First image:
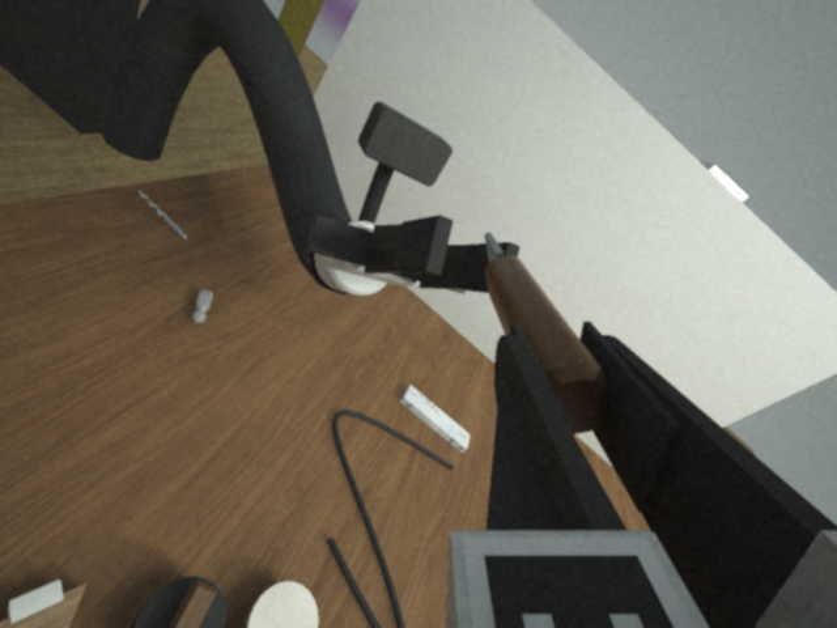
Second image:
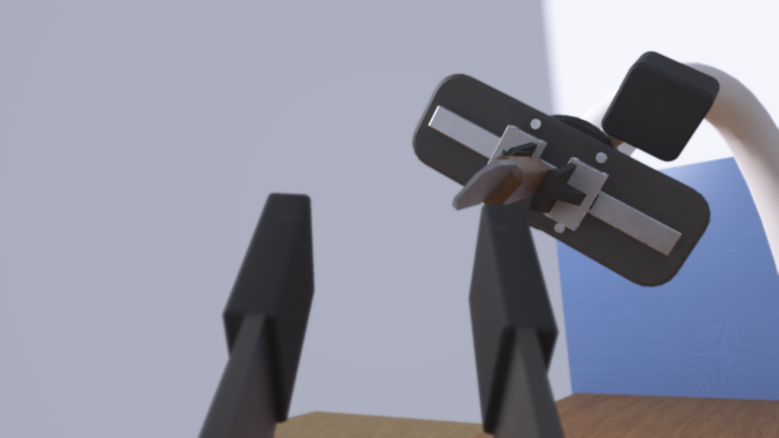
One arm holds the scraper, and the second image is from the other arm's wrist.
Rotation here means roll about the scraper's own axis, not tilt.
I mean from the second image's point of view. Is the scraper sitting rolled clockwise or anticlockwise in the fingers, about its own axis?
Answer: Clockwise
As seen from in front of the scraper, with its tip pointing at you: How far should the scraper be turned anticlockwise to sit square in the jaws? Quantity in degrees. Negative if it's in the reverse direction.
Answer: +14
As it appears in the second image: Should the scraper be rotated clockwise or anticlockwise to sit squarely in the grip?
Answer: Anticlockwise
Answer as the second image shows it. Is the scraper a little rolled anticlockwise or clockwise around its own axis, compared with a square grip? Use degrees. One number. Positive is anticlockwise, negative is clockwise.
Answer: -14
